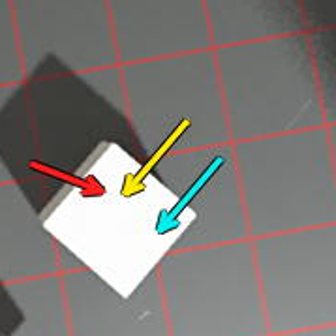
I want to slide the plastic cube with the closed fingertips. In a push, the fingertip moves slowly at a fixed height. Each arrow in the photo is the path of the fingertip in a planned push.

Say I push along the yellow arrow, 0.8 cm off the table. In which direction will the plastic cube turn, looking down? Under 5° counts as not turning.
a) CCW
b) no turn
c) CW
b
